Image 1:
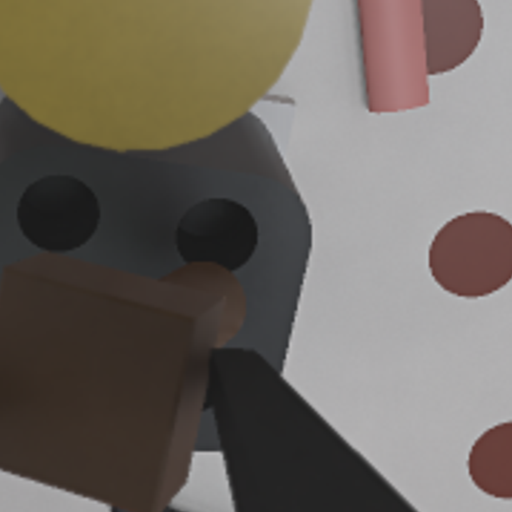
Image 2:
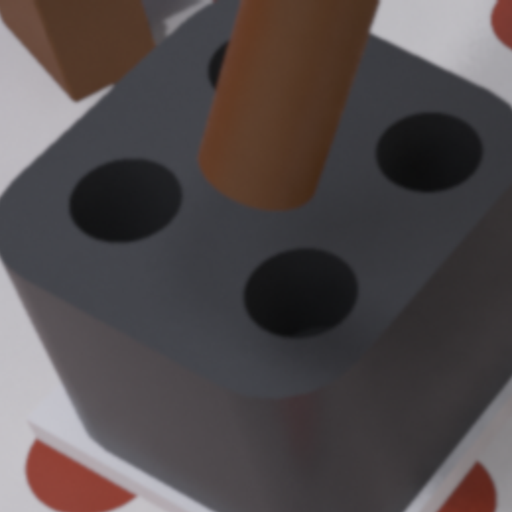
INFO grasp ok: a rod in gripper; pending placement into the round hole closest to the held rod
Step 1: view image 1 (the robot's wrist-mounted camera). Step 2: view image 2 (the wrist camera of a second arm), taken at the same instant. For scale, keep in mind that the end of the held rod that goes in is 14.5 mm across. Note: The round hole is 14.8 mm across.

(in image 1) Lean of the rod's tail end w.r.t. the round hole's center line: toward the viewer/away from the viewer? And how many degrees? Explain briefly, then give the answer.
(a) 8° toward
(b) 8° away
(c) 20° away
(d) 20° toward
Tip at (203, 304)
50 mm back along its center line: (121, 361)
If it were straight, that would be at (242, 465)
The difference has a component of 112.6 px toward the viewer
At about 6.61 px/mm, that's 112.6 / 6.61 = 17.0 mm
Its tail end leans asin(17.0 / 50) = 20° that way, so its tip points away from the viewer
Answer: d
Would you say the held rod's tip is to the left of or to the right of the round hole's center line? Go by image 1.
Left
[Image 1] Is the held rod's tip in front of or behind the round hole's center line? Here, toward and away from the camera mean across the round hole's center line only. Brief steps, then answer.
Image 1: tip at (203, 304), round hole at (216, 236)
Image 2: tip at (258, 170), round hole at (301, 292)
Let g be the gap along the axis, d the offset away from image 1's camera, and s the offset to the right in image 1
s ≈ -5.2 mm
In image 1 it looks 10.2 mm out along the axis: 0.4 g + 0.92 d + 0.02 s = 10.2
In image 2 it looks 15.7 mm out along the axis: 0.62 g + 0.32 d - 0.72 s = 15.7
Solving: g = 17.4 mm, d = 3.6 mm
Answer: Behind
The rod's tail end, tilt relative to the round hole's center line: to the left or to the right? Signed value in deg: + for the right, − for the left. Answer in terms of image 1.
-14
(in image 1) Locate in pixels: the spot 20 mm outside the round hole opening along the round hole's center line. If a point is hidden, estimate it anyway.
(230, 283)
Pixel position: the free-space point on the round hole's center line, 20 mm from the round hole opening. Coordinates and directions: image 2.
(275, 192)
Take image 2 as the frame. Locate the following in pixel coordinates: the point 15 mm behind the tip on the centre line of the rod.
(288, 74)
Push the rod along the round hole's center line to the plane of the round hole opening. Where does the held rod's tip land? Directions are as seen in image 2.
(281, 258)
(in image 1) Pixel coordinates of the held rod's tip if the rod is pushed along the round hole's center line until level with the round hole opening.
(193, 262)
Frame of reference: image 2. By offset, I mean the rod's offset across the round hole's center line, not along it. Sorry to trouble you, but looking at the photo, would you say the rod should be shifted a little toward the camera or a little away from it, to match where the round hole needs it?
toward
